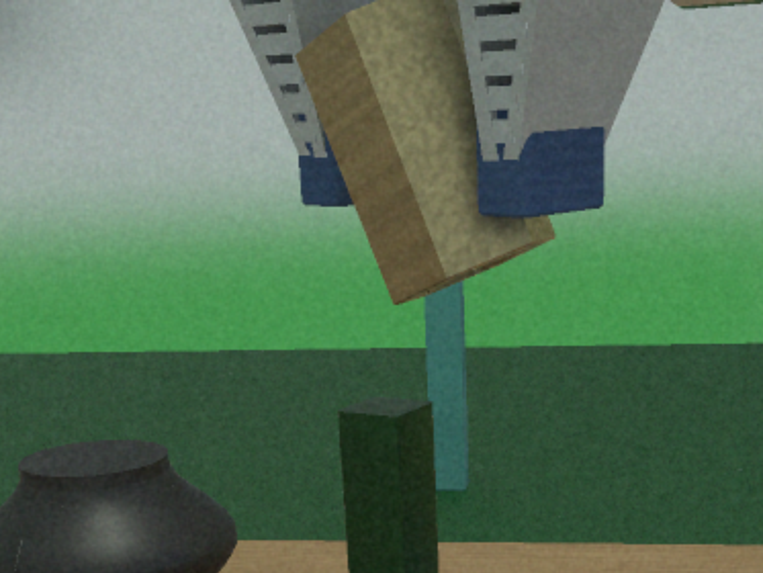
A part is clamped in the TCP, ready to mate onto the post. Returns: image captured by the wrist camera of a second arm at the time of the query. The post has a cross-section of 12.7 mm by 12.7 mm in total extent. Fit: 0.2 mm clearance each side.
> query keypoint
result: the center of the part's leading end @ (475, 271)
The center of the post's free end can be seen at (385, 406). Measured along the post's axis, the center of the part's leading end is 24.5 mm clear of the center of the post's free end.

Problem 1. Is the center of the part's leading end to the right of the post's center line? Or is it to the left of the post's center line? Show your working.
Lower end at (475, 271), post at (385, 406)
Gap along the axis ≈ 24.5 mm
Pushed straight on, it lands at (479, 427)
Its miss has a component of 93.0 px to the right
Scale that way ≈ 5.88 px/mm
Offset = 93.0 / 5.88 = 15.8 mm
=> right
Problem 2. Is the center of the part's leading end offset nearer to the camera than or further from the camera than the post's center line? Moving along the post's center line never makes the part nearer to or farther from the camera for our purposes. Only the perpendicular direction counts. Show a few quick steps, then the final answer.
Lower end at (475, 271), post at (385, 406)
Gap along the axis ≈ 24.5 mm
Pushed straight on, it lands at (479, 427)
Its miss has a component of 25.6 px nearer to the camera
Scale that way ≈ 1.31 px/mm
Offset = 25.6 / 1.31 = 19.5 mm
=> nearer
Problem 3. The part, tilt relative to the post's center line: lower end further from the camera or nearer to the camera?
nearer
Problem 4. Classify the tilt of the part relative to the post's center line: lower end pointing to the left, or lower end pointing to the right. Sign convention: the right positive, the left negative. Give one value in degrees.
20
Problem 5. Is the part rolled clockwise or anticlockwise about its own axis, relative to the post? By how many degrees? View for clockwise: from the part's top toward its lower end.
clockwise, 18°
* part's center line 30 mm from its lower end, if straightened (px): (470, 58)
